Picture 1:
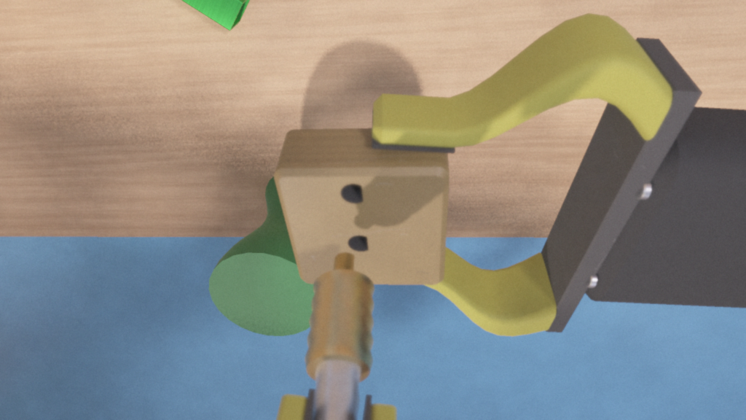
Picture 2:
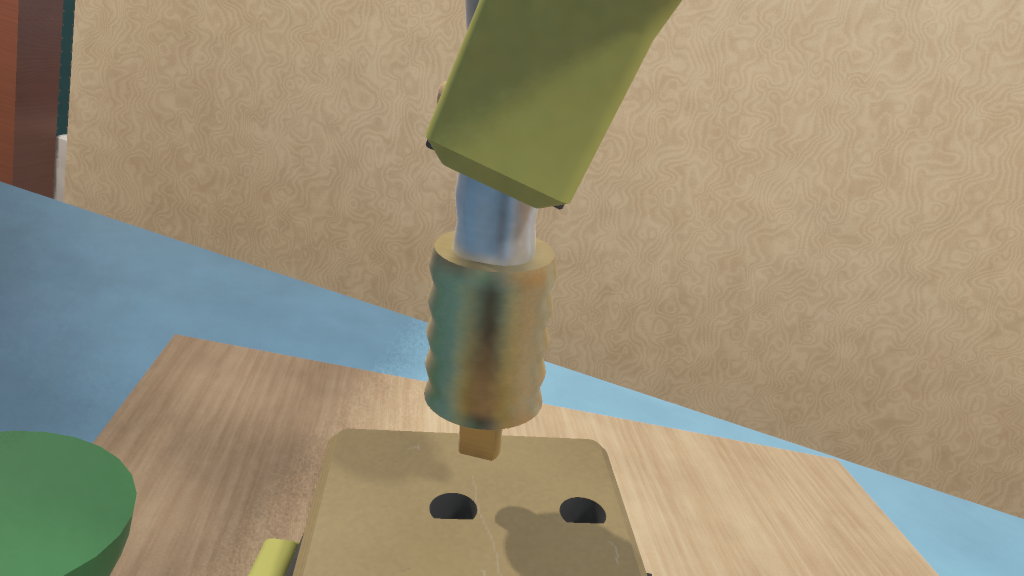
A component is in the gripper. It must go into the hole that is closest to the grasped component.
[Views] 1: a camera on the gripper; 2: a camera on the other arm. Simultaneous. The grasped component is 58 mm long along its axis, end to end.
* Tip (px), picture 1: x=345, y=259
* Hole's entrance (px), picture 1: x=360, y=243
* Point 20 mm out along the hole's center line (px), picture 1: x=353, y=310
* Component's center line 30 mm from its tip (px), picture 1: x=337, y=378
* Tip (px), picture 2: x=479, y=450
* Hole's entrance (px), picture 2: x=453, y=508
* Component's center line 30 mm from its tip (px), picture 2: x=495, y=234
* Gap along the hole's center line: 7 mm
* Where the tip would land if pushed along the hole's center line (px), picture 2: x=474, y=495
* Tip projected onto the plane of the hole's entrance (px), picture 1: x=348, y=236
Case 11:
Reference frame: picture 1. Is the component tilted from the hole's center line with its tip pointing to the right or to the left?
Left
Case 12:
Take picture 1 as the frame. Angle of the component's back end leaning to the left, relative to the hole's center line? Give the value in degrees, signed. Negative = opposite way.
-2
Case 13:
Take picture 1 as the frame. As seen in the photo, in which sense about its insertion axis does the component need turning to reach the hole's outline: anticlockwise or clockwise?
anticlockwise
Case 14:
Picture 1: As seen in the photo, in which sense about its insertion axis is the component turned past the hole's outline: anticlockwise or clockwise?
clockwise
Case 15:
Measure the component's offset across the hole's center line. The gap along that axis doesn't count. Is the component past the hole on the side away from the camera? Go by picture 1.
No
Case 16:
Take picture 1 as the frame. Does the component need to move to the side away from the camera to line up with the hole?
Yes
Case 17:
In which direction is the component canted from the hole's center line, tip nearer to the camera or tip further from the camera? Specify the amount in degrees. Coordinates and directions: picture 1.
Nearer, 1°
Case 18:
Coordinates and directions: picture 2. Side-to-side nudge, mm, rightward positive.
-3 mm
